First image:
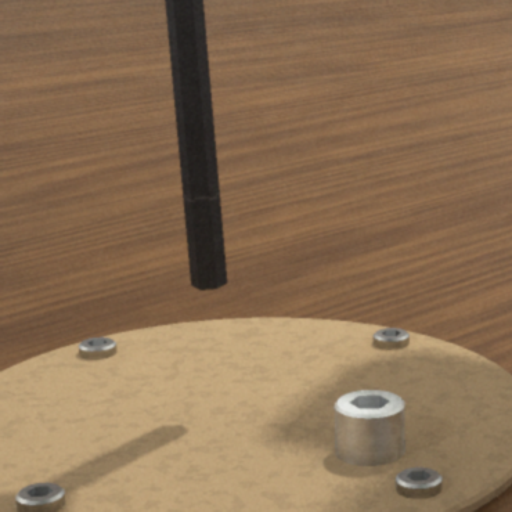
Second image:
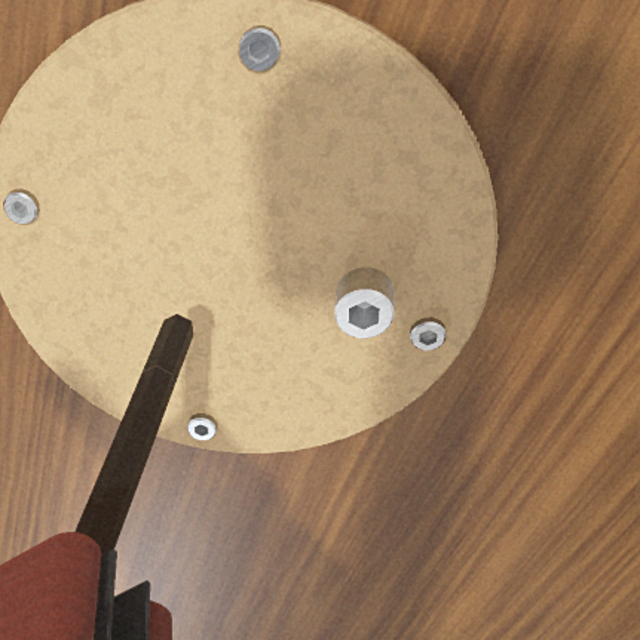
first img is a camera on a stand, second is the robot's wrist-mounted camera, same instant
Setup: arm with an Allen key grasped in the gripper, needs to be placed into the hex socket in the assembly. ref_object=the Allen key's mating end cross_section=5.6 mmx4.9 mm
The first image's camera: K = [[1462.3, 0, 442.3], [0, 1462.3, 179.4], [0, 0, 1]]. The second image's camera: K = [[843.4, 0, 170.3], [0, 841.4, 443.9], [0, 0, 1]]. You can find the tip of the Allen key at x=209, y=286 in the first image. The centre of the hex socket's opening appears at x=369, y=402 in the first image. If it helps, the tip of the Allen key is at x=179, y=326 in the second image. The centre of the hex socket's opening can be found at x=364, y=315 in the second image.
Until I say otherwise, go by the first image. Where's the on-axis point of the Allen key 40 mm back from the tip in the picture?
x=186, y=29
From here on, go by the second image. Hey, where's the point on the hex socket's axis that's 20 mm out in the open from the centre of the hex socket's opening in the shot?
x=361, y=385
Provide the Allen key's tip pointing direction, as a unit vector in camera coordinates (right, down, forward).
[0.23, -0.67, 0.70]
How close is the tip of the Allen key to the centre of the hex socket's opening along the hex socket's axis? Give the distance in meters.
0.0122 m
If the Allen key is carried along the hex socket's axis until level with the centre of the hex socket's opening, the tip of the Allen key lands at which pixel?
x=191, y=287
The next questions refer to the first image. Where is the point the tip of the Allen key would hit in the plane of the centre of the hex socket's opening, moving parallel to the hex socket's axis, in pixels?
x=212, y=360
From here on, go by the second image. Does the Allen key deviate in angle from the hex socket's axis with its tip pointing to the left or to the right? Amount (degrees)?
Right, 2.6°
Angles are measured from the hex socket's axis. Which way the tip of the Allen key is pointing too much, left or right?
It points too much to the right.
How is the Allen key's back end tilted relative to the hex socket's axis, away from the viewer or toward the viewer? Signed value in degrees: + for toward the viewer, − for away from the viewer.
-1.2
